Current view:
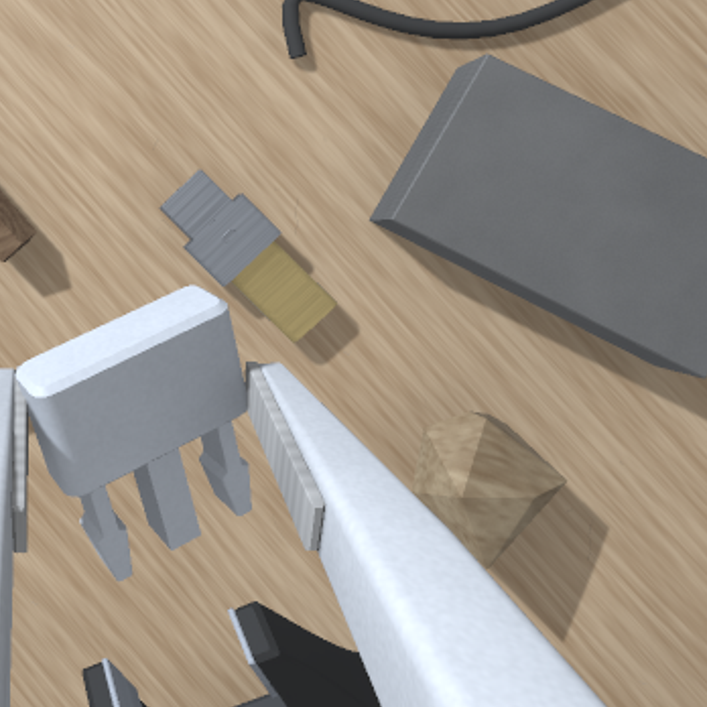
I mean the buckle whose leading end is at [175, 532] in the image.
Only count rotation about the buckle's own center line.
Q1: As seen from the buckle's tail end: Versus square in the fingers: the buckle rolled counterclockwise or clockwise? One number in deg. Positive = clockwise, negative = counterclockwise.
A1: -23

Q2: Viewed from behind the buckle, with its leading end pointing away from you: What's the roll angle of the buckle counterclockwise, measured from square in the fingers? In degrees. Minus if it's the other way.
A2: 23
